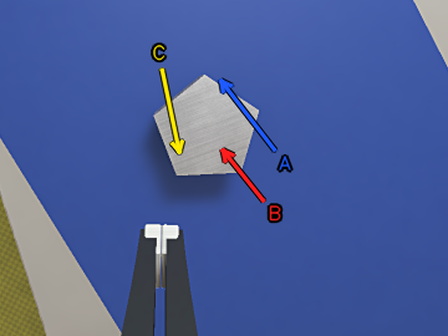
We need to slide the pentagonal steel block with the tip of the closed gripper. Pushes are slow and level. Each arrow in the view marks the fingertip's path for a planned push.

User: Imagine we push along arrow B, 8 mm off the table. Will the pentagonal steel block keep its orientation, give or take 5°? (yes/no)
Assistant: yes
